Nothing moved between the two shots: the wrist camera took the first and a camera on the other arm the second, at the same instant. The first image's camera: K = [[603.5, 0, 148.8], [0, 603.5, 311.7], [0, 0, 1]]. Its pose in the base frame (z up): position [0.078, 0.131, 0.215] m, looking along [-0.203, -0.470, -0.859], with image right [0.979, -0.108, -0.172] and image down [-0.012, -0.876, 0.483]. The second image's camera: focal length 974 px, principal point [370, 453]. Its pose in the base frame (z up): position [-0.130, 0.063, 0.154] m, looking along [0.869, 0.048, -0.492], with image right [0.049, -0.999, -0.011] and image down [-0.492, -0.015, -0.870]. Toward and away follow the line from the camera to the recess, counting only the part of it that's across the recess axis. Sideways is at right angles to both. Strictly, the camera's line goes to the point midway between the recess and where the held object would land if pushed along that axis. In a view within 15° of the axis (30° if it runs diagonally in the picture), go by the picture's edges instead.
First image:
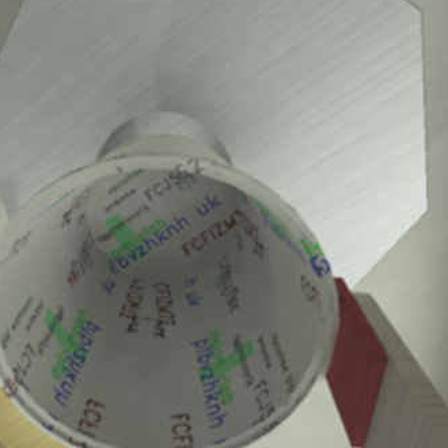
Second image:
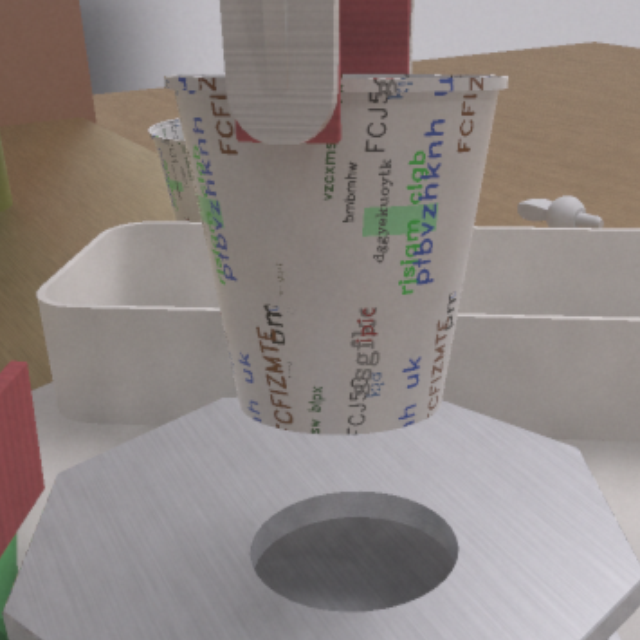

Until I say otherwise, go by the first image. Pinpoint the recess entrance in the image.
[162, 186]
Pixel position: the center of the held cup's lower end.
[163, 213]
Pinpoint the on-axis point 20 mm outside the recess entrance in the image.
[152, 207]
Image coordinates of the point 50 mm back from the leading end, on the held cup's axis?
[158, 302]
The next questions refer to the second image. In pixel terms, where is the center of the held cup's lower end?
[340, 399]
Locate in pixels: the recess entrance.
[354, 546]
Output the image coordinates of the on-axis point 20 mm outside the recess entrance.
[352, 466]
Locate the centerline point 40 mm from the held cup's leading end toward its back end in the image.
[338, 200]
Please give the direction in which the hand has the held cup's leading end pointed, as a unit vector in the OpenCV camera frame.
[0.00, 0.93, 0.37]
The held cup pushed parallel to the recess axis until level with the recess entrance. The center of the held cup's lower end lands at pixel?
[344, 531]
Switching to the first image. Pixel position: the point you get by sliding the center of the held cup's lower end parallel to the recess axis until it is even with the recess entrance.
[179, 177]
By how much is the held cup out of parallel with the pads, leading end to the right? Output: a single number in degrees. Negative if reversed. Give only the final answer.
0.0
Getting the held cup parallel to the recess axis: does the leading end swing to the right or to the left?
Right
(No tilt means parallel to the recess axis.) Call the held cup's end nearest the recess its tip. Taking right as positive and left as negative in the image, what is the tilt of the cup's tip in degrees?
-6.8°
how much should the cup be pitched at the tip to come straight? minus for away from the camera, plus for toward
+3.6°
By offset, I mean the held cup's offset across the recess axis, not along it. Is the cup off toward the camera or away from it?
toward
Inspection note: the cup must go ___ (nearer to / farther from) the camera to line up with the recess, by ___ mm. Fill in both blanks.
Farther from, 5 mm
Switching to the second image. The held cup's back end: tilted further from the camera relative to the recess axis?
Yes
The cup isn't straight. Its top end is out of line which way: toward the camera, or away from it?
away
